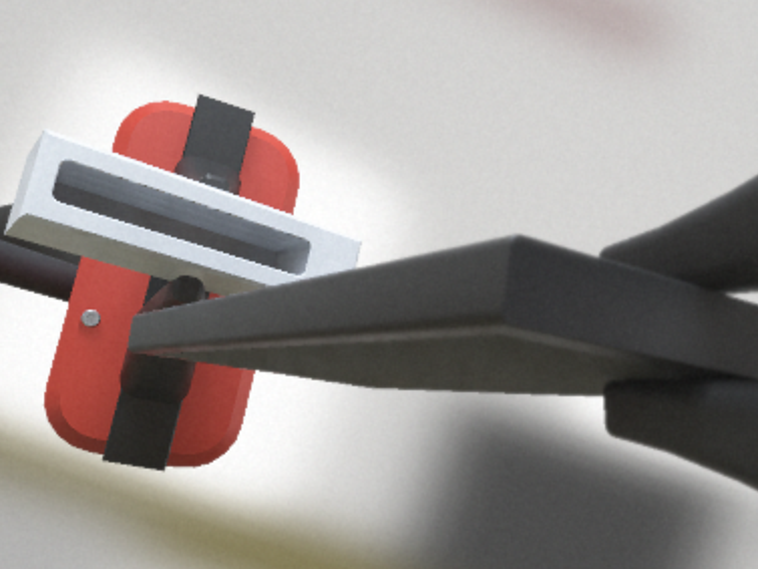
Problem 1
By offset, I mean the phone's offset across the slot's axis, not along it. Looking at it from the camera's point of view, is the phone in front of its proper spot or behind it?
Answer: behind

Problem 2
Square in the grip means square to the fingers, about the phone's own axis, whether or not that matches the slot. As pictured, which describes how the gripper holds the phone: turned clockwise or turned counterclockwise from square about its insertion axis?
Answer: It's held turned clockwise from square.

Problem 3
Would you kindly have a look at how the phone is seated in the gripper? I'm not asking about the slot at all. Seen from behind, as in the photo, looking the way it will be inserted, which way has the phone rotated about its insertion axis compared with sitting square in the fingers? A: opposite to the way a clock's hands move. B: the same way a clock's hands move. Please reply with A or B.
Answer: B

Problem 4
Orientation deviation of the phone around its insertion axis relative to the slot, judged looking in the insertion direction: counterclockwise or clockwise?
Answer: counterclockwise

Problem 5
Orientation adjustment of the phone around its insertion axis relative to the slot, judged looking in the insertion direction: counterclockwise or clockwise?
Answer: clockwise

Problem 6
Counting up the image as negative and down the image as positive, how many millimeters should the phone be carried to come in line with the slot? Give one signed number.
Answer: -29.9 mm
